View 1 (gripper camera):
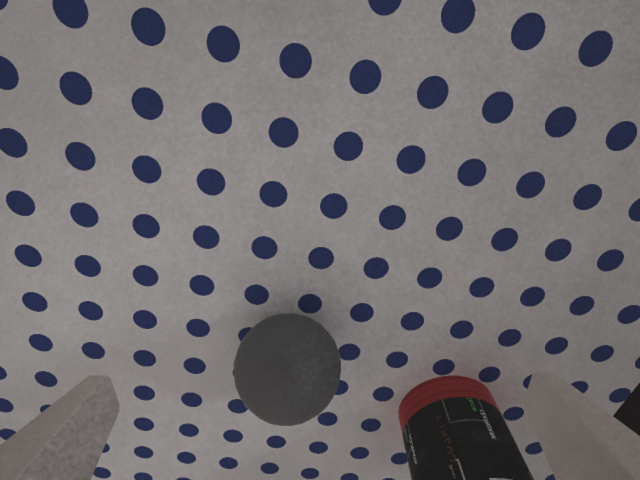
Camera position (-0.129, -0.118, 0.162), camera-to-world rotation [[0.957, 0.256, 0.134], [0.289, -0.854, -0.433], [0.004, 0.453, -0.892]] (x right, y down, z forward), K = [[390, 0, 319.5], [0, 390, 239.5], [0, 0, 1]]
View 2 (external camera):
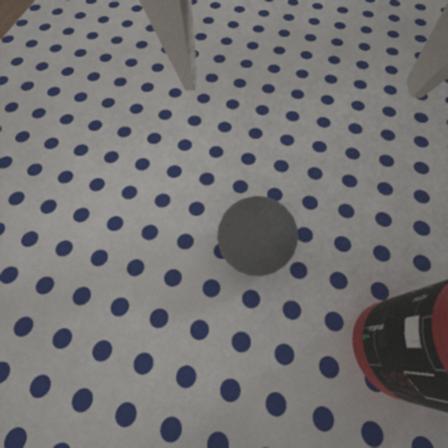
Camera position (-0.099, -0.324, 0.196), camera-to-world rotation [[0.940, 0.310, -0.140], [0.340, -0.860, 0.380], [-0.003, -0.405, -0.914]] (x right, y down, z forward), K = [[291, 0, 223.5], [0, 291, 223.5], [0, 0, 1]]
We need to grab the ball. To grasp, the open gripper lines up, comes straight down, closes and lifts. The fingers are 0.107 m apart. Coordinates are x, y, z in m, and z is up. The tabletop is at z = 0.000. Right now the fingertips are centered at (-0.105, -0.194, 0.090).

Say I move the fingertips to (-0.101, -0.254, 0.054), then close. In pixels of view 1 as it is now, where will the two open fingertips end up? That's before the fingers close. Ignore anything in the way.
(155, 424) and (418, 421)

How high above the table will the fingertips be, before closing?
0.054 m

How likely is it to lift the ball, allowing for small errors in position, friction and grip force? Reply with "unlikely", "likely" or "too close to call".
unlikely

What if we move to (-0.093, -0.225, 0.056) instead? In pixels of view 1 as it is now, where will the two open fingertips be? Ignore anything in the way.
(185, 381) and (471, 379)

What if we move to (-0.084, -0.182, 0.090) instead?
(202, 373) and (626, 370)

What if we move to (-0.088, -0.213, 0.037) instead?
(216, 327) and (479, 325)

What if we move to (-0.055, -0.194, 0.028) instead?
(305, 297) and (561, 294)
